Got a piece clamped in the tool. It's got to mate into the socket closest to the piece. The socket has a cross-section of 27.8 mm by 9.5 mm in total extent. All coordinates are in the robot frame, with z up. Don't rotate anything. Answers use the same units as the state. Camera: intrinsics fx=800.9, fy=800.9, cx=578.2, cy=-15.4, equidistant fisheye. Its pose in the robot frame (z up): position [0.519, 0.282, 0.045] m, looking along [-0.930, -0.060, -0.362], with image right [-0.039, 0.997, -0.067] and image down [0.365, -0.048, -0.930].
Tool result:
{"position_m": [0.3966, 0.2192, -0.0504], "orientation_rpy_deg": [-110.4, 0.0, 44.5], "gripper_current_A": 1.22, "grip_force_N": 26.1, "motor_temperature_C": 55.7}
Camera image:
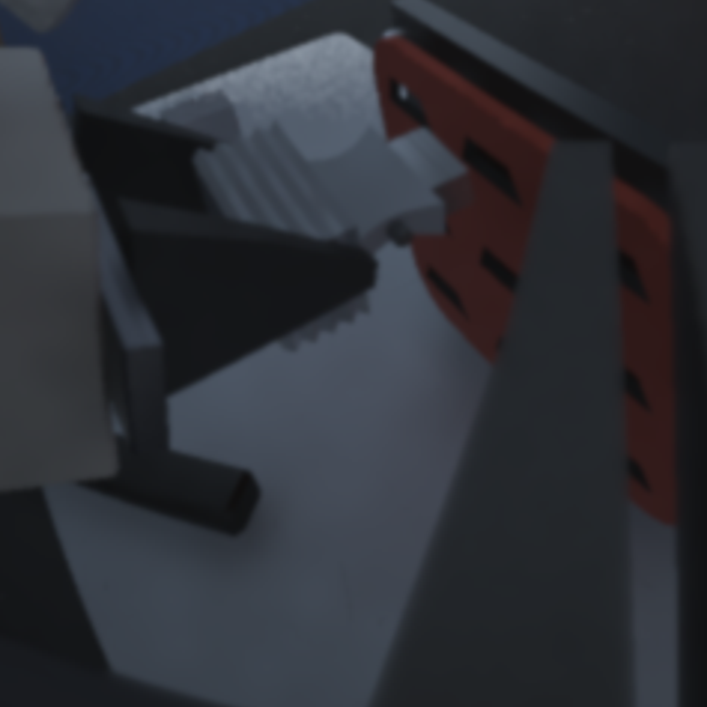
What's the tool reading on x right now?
0.3966

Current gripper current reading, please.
1.22 A

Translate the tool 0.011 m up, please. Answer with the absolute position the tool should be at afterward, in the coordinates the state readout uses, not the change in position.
[0.3966, 0.2192, -0.0394]
